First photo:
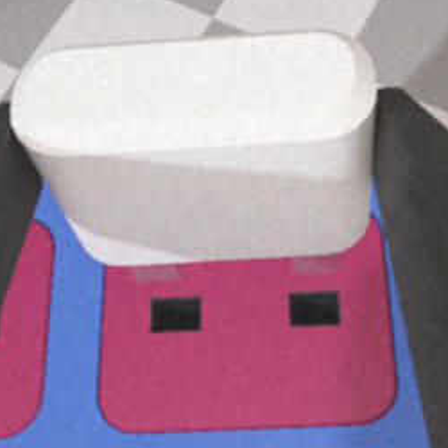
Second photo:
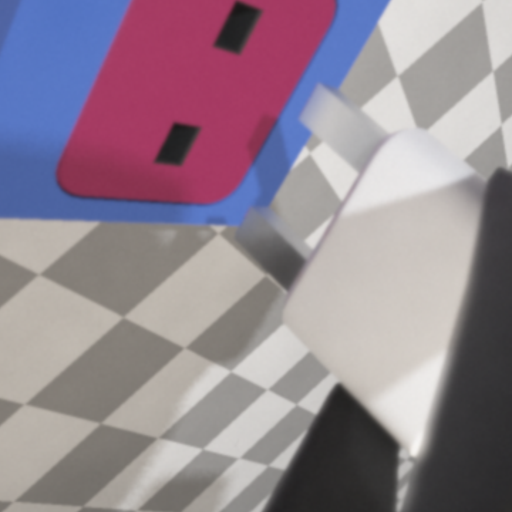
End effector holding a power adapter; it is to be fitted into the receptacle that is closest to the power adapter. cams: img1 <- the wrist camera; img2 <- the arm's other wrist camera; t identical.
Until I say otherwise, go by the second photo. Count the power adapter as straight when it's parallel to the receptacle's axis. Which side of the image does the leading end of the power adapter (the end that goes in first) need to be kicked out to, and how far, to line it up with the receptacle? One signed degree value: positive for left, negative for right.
-2°
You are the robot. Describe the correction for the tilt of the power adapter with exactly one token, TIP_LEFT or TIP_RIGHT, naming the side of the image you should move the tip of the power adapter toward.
TIP_RIGHT
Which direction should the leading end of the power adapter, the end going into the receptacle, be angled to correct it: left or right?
right
